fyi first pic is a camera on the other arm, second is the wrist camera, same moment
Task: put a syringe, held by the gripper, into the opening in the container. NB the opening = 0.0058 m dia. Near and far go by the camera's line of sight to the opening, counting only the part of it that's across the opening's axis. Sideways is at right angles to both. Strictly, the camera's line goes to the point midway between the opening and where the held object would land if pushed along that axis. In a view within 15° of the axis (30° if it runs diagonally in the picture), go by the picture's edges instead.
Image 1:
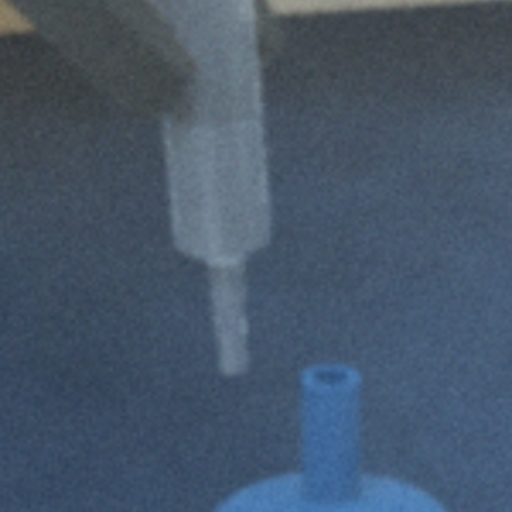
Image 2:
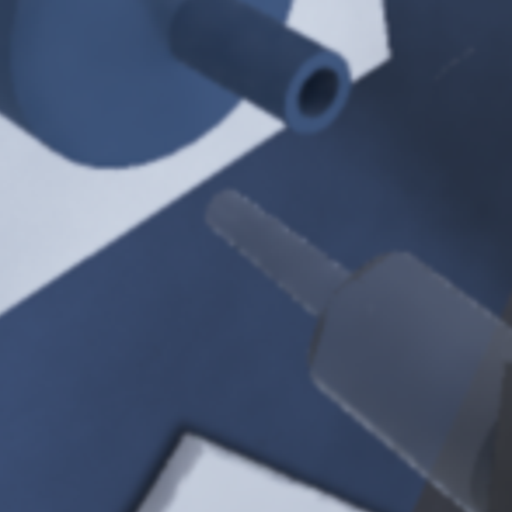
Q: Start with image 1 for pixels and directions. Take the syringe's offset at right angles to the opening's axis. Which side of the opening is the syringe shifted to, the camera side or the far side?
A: The far side, 3 mm.
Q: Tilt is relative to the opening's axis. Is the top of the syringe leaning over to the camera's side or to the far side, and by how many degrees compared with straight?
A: To the camera's side, 3 degrees.
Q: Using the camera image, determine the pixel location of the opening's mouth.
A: (330, 377)
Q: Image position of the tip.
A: (234, 368)
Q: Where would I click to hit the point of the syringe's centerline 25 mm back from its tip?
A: (221, 219)
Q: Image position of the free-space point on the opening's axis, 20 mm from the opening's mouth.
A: (330, 254)
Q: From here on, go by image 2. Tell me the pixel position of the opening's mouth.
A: (318, 92)
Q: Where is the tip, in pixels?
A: (221, 207)
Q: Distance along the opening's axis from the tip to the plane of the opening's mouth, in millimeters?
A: 0 mm
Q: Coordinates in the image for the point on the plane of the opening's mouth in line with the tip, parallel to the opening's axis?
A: (219, 206)
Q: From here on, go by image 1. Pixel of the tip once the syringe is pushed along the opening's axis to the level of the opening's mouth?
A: (234, 370)
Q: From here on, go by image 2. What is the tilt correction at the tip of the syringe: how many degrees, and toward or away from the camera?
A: 3° away from the camera
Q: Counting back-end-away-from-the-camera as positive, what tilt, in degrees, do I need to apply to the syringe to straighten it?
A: -3 degrees
